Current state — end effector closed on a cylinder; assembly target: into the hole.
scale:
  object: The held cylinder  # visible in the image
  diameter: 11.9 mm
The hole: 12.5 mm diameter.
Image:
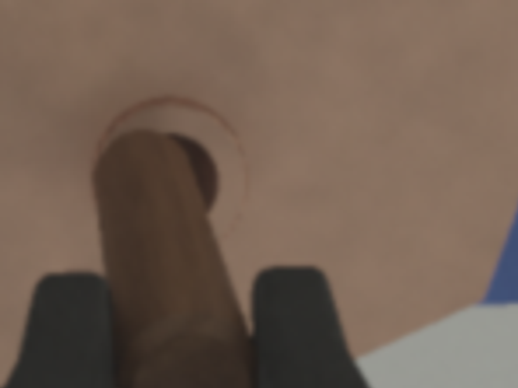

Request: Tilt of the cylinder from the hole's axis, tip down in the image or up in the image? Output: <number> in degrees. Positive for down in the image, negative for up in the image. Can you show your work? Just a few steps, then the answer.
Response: Tip at [142, 176]
50 mm back along its center line: [174, 315]
If it were straight, that would be at [149, 324]
The difference has a component of 9.0 px up in the image
At about 11.15 px/mm, that's 9.0 / 11.15 = 0.8 mm
Its tail end leans asin(0.8 / 50) = 1° that way, so its tip points down in the image
=> 1
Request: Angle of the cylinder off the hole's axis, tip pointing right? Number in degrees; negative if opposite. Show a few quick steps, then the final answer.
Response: Tip at [142, 176]
50 mm back along its center line: [174, 315]
If it were straight, that would be at [149, 324]
The difference has a component of 24.7 px right
At about 11.04 px/mm, that's 24.7 / 11.04 = 2.2 mm
Its tail end leans asin(2.2 / 50) = 3° that way, so its tip points left
=> -3
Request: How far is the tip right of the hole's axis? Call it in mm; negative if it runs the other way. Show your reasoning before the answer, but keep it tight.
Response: Tip at [142, 176], hole at [169, 183]
Gap along the axis ≈ 7.3 mm
Pushed straight in, it lands at [141, 160]
Its miss has a component of 28.6 px left
Scale that way ≈ 7.92 px/mm
Offset = 28.6 / 7.92 = 3.6 mm
=> -3.6
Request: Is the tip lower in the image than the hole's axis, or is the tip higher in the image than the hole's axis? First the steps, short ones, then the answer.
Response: Tip at [142, 176], hole at [169, 183]
Gap along the axis ≈ 7.3 mm
Pushed straight in, it lands at [141, 160]
Its miss has a component of 22.7 px up in the image
Scale that way ≈ 7.98 px/mm
Offset = 22.7 / 7.98 = 2.8 mm
=> Higher
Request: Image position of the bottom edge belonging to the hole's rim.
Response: [169, 232]
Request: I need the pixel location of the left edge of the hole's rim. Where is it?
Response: [120, 183]
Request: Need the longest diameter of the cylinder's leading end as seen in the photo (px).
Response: 78 px
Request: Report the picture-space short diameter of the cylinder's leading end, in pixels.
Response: 76 px
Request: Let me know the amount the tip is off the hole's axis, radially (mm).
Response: 4.6 mm
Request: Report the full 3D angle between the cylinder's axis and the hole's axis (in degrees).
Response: 3 deg
